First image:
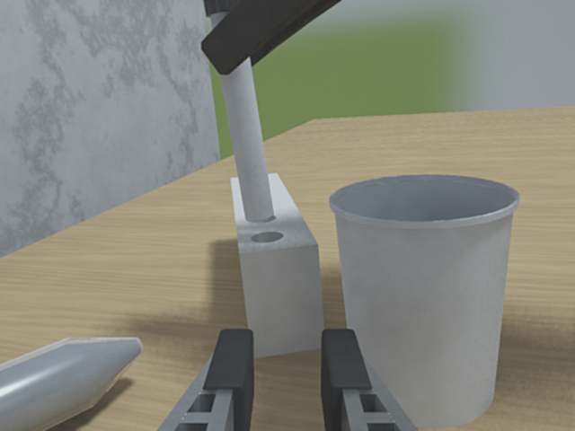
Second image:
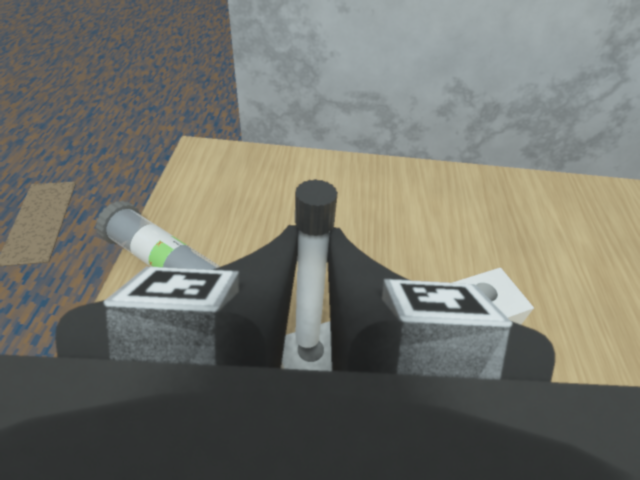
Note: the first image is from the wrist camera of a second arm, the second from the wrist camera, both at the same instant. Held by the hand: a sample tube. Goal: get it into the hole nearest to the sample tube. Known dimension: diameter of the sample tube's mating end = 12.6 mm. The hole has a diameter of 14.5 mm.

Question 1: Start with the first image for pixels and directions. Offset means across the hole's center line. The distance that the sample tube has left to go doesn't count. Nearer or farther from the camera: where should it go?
farther
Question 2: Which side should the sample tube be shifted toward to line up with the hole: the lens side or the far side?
the far side
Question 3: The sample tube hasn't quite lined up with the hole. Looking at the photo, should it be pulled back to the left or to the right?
It should be pulled back to the right.
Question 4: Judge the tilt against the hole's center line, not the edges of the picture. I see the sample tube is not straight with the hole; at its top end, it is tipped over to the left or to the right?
It is tipped to the left.
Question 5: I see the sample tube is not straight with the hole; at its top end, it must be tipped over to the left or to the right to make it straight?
It must be tipped to the right.
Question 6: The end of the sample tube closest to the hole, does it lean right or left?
It leans right.
